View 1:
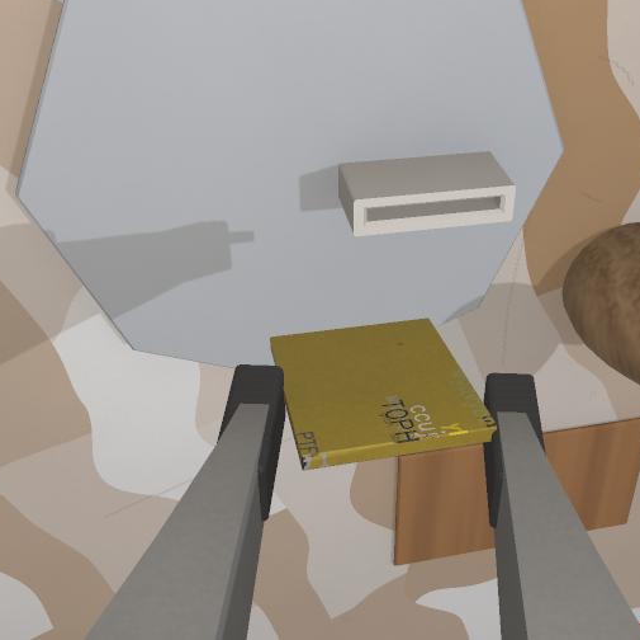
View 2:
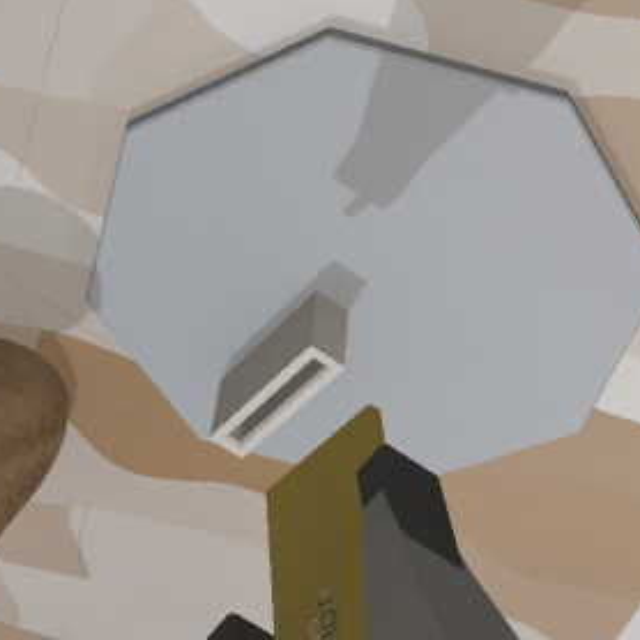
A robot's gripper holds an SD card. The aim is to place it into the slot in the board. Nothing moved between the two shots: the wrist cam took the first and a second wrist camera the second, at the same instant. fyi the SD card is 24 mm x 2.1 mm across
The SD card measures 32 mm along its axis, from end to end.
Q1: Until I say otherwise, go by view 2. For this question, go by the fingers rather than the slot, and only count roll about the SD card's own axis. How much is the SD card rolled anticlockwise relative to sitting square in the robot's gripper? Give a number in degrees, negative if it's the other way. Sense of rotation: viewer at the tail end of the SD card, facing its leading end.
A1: +3

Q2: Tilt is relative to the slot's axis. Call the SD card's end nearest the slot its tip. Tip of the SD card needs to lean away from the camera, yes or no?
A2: Yes

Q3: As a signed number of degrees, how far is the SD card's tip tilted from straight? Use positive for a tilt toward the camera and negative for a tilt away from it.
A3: +6°

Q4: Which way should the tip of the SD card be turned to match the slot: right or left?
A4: Right

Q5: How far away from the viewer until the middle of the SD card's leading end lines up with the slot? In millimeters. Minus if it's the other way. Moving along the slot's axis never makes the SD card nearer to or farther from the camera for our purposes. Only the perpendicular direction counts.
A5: +19

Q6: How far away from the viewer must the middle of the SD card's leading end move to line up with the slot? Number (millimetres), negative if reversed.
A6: +19
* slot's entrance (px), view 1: (435, 210)
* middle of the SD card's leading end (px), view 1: (350, 333)
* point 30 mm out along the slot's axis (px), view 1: (490, 308)
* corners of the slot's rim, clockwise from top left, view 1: (367, 211), (502, 198), (500, 210), (367, 223)
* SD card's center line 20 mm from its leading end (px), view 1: (380, 399)
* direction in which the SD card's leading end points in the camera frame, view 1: [-0.25, -0.40, 0.88]
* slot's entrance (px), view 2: (275, 404)
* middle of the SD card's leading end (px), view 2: (321, 450)
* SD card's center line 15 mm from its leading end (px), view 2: (330, 543)
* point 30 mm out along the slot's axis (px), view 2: (255, 549)
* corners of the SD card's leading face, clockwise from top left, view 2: (265, 489), (368, 402), (380, 408), (277, 494)
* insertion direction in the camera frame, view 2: [0.13, -0.52, 0.84]
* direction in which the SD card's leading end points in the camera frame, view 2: [-0.03, -0.61, 0.79]
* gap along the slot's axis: 27 mm
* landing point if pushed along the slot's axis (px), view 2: (332, 324)
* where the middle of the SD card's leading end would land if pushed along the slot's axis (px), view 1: (319, 241)

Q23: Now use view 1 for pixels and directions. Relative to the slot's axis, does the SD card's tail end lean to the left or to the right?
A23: right

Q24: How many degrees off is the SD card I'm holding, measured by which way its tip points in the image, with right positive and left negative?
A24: -4°
